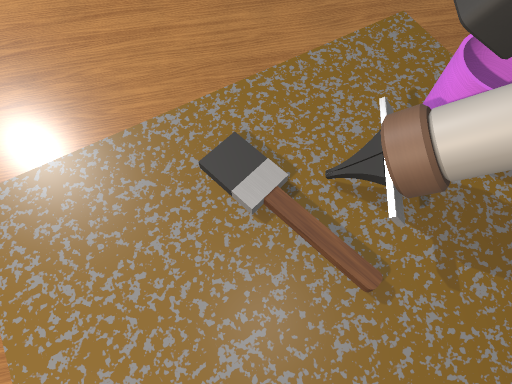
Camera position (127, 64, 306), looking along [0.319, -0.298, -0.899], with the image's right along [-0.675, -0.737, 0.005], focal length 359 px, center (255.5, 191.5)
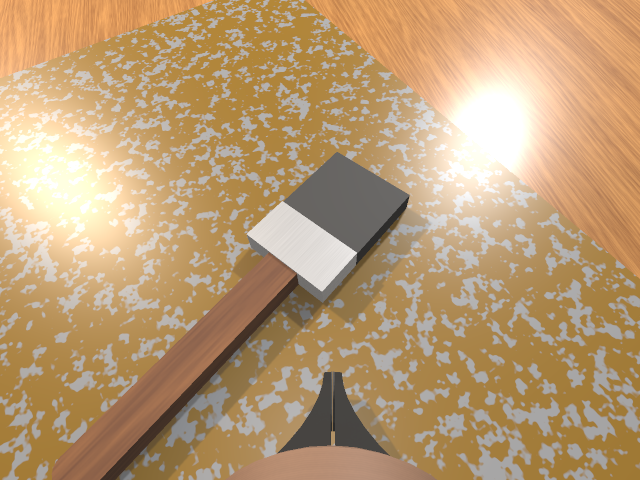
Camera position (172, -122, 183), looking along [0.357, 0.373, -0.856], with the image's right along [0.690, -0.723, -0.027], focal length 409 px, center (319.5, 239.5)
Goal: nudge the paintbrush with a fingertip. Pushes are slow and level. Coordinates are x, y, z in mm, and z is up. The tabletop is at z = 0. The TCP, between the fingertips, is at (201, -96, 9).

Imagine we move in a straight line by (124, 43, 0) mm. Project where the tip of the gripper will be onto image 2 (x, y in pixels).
(426, 156)

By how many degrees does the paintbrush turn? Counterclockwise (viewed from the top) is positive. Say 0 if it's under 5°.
0

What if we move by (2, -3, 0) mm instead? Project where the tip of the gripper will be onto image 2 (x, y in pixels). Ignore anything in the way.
(343, 377)

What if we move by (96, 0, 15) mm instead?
(472, 214)
